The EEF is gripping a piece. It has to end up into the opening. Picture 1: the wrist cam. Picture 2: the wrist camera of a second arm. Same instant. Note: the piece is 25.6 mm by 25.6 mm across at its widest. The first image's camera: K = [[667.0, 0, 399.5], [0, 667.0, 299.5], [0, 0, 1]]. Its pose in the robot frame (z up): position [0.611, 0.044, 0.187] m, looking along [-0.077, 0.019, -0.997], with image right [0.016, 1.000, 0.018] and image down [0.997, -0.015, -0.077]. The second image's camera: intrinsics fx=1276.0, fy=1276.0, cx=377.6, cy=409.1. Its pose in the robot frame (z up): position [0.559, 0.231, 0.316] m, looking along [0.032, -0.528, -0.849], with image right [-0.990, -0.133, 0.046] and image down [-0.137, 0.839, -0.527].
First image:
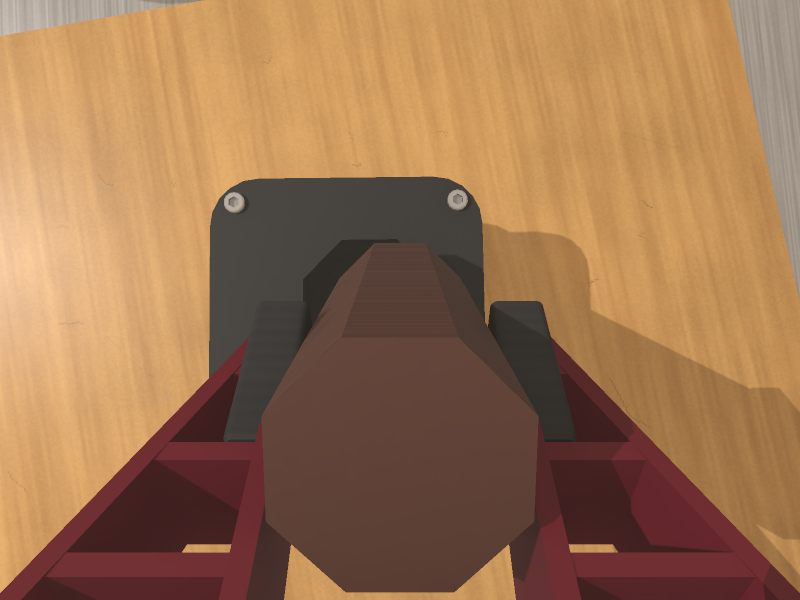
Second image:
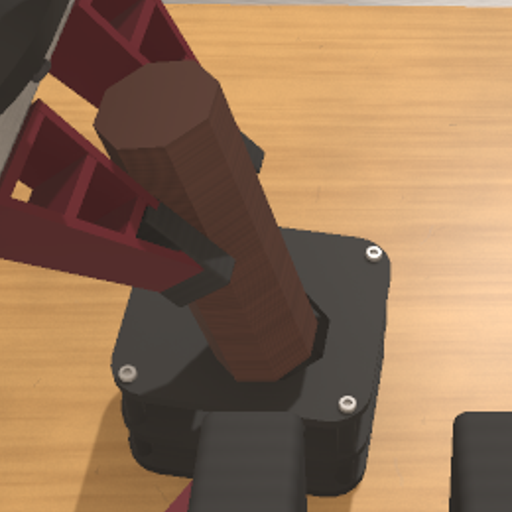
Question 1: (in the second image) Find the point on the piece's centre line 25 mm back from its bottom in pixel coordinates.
(237, 277)
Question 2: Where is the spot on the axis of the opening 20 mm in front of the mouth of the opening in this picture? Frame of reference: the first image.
(367, 298)
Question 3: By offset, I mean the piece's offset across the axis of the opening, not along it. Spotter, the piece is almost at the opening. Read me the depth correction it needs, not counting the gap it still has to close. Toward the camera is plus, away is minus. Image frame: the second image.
-6.3 mm
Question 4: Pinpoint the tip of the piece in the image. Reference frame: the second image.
(266, 340)
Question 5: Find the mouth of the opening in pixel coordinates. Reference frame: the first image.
(370, 306)
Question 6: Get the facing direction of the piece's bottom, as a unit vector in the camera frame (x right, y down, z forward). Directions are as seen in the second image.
[0.21, 0.56, 0.80]
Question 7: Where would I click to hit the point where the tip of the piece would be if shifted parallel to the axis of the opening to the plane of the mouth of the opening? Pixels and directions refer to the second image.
(267, 350)
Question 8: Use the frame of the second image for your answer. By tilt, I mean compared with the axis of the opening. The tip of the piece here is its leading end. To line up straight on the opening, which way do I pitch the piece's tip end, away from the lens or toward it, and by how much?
Away from the lens, 5°
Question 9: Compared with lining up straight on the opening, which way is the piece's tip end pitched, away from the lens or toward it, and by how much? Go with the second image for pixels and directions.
Toward the lens, 5°
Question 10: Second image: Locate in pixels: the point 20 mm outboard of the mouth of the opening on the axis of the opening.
(268, 284)
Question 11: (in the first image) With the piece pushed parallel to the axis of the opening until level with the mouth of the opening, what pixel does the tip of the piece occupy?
(399, 304)
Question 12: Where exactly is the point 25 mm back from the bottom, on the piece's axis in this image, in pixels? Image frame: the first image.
(399, 331)
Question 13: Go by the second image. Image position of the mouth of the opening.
(270, 330)
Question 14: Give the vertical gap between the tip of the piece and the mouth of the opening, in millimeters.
4.8 mm
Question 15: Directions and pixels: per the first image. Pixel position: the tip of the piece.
(399, 303)
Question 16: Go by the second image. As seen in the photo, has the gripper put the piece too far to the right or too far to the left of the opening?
It has put it too far to the left.
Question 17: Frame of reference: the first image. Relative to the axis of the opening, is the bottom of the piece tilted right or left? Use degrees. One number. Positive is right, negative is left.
1
